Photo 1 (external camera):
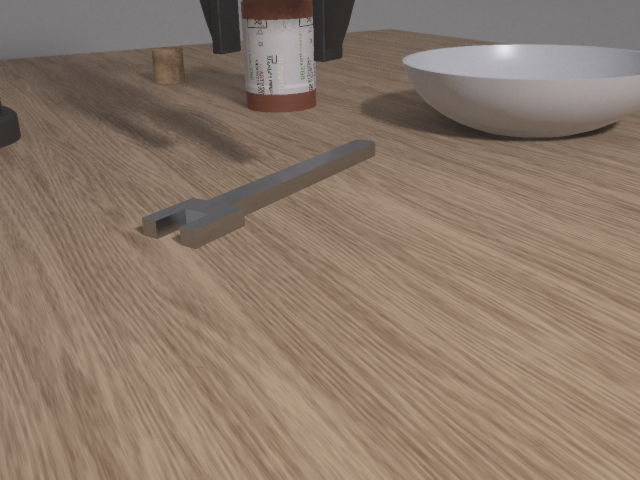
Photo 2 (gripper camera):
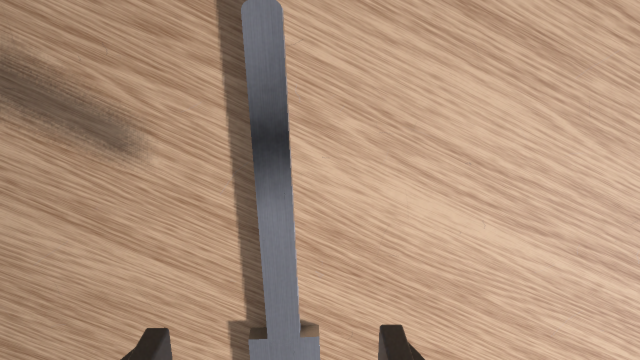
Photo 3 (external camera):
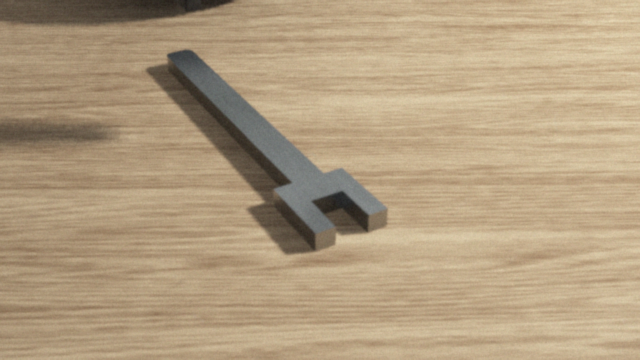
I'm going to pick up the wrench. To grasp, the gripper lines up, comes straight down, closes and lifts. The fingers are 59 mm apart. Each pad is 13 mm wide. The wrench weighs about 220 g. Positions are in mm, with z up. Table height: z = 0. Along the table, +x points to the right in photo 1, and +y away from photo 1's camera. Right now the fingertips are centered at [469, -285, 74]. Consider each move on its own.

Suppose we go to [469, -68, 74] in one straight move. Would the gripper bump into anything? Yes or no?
Yes

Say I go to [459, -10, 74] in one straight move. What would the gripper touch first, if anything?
The bottle

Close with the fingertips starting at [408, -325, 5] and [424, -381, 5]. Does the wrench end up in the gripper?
No.

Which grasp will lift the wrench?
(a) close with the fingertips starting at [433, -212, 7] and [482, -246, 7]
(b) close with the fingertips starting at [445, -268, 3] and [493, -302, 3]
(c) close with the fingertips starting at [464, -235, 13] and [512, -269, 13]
(b)

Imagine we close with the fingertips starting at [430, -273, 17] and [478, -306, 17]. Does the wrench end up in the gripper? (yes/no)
no
